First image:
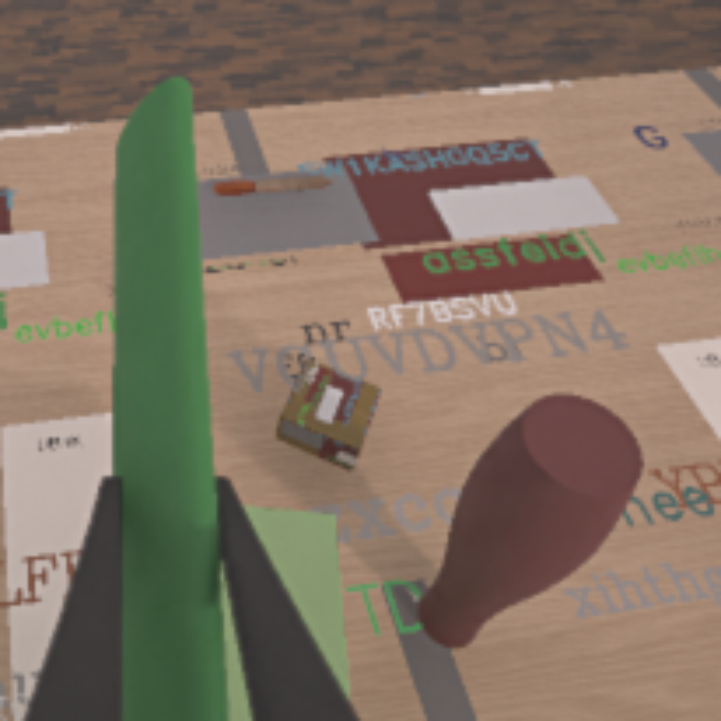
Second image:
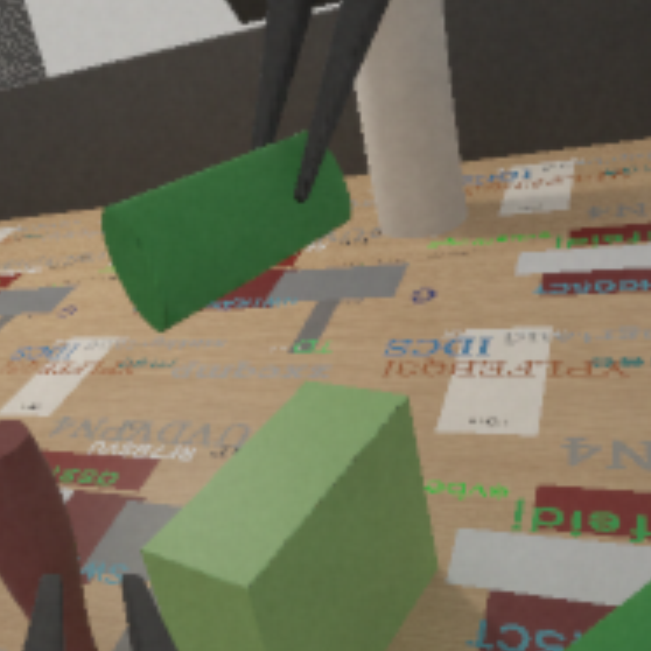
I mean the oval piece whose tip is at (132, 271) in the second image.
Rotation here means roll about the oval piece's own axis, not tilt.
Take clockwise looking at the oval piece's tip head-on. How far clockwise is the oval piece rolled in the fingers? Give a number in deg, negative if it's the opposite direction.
-19
